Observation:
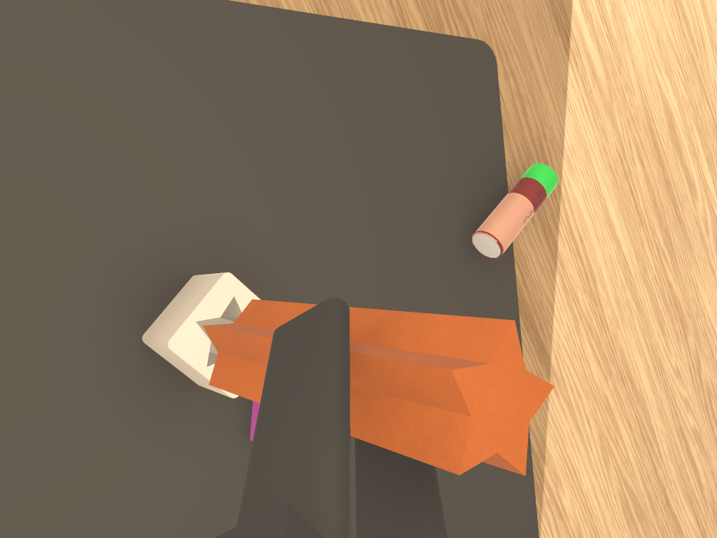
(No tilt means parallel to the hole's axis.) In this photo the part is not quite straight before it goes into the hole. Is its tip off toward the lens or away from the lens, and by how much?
Toward the lens, 5°

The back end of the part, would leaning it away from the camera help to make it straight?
No

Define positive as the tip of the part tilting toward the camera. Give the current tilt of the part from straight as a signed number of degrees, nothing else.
5

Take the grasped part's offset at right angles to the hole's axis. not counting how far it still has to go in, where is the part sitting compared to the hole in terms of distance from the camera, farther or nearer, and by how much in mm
nearer, 16.4 mm

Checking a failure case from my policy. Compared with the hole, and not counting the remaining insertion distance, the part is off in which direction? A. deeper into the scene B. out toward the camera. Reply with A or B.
B

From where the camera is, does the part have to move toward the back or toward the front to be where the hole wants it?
back

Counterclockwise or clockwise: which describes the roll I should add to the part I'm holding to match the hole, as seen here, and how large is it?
Counterclockwise, 7°.

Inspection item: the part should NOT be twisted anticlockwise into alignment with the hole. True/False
False

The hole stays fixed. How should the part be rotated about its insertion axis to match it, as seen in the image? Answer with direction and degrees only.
counterclockwise 7 degrees

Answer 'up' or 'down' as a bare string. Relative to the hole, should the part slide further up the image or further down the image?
up
